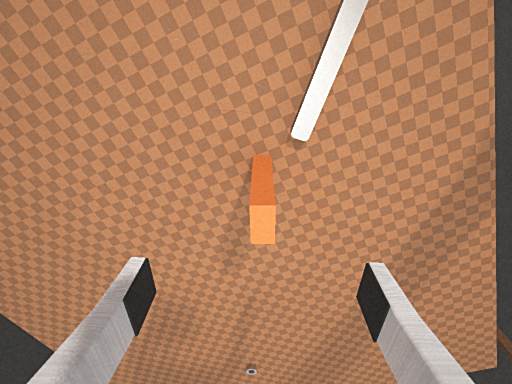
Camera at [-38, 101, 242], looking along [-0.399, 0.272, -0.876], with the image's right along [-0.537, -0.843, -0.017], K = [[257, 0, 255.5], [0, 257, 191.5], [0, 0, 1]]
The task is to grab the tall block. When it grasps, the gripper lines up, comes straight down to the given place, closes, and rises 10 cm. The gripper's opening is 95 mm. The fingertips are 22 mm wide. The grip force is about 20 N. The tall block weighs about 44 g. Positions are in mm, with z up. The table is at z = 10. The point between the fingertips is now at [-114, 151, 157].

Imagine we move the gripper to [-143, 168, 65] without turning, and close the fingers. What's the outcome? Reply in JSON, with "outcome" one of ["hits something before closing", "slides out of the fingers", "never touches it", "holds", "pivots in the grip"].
{"outcome": "holds"}

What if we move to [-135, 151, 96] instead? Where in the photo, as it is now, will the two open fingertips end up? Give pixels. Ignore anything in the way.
[206, 226] and [342, 229]

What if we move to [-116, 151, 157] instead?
[155, 277] and [361, 282]
